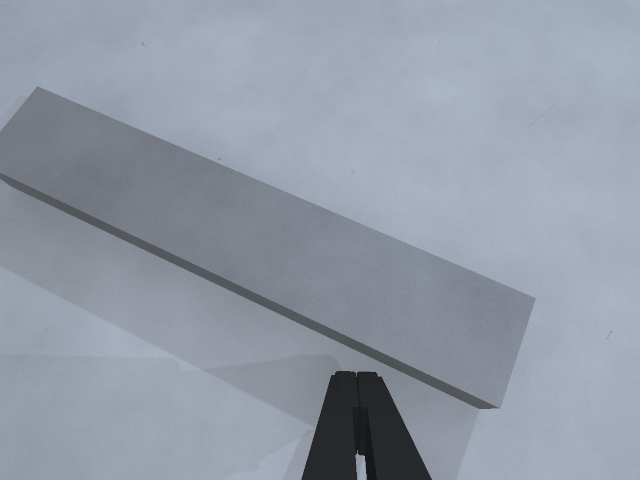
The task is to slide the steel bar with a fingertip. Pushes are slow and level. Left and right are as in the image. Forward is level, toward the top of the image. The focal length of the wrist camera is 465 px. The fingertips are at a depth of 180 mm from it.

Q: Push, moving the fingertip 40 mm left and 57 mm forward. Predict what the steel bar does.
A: It slides, and turns counterclockwise by about 15° (seen from above).
